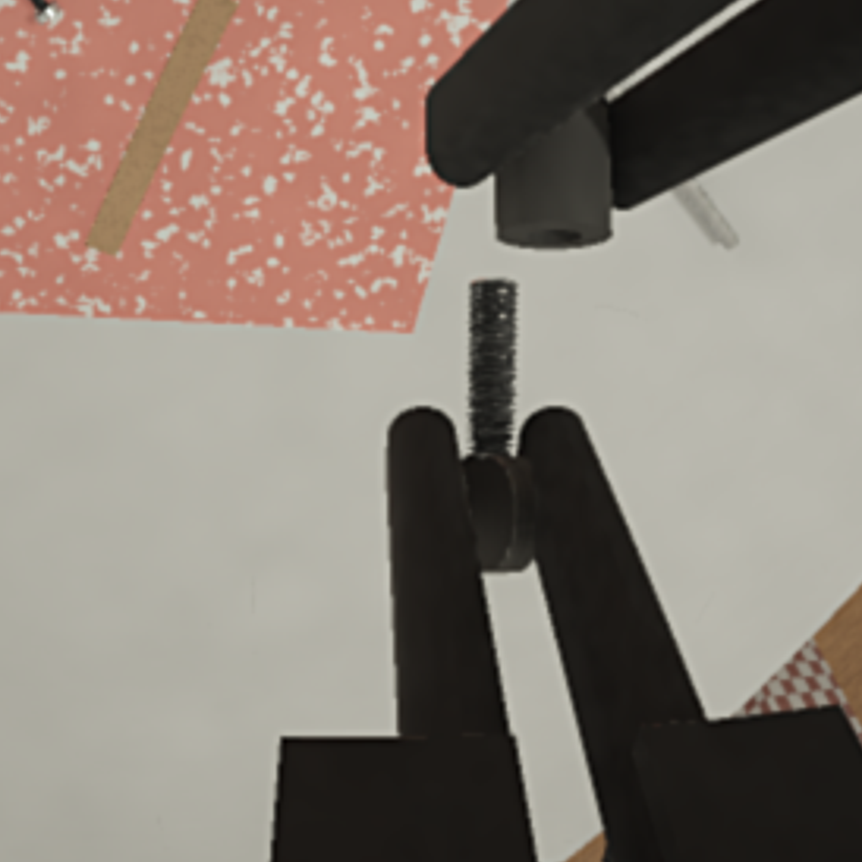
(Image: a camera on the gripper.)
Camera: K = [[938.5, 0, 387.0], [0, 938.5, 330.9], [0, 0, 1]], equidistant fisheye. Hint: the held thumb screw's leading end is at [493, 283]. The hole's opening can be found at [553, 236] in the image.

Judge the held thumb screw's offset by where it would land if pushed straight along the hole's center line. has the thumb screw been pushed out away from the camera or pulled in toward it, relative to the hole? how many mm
pushed out away from the camera, 6 mm
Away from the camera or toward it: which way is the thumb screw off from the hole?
away
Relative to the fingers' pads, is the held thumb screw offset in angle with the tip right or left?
Right
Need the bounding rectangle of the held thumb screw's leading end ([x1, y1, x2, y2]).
[468, 277, 518, 288]
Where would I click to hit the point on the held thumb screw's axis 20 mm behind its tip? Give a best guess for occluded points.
[491, 413]
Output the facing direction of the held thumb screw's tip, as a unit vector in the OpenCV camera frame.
[0.04, -0.98, 0.17]
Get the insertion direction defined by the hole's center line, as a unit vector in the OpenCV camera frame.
[0.01, -0.99, 0.14]
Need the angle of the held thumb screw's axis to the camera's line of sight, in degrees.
77
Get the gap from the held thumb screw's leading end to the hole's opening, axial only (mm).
6
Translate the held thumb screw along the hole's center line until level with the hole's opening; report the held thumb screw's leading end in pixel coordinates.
[493, 245]
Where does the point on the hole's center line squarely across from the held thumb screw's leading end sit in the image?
[554, 275]
